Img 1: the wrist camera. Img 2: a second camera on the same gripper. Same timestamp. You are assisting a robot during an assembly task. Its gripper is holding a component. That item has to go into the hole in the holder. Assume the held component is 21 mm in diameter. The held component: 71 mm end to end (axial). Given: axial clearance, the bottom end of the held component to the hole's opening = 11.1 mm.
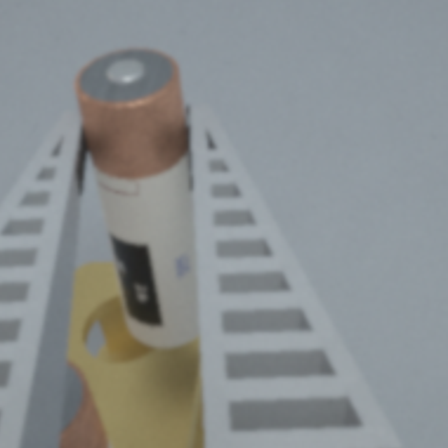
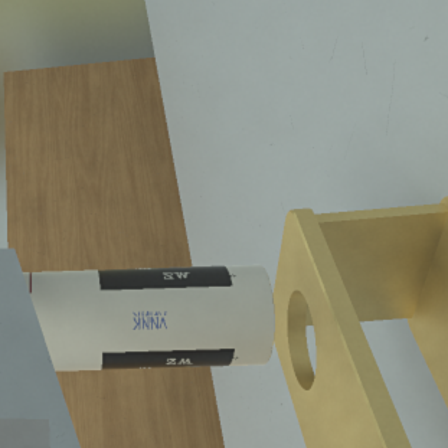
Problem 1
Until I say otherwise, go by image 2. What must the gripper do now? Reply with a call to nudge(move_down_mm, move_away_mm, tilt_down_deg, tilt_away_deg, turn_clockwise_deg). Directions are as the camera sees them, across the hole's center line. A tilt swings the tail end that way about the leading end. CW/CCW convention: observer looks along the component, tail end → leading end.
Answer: nudge(6.1, 14.2, 3, 2, 0)

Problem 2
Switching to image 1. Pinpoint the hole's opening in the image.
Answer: [124, 326]

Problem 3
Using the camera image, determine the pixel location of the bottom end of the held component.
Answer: [168, 313]

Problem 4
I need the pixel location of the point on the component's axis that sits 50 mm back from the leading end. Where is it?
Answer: [140, 153]

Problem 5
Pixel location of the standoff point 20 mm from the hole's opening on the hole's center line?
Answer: [108, 273]

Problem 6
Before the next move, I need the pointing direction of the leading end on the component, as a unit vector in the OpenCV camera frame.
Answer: [0.12, 0.82, 0.55]

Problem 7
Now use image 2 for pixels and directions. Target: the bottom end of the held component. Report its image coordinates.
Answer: [262, 314]

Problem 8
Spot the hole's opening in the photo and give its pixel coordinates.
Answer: [300, 339]

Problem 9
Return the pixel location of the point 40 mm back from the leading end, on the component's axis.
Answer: [70, 320]

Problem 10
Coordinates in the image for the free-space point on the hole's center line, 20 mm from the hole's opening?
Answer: [211, 346]

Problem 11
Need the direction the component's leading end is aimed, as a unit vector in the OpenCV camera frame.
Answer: [1.00, -0.03, -0.03]

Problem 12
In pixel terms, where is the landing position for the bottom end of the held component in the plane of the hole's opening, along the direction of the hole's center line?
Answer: [316, 310]

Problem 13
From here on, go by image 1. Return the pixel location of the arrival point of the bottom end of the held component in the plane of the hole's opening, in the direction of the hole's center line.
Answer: [176, 343]
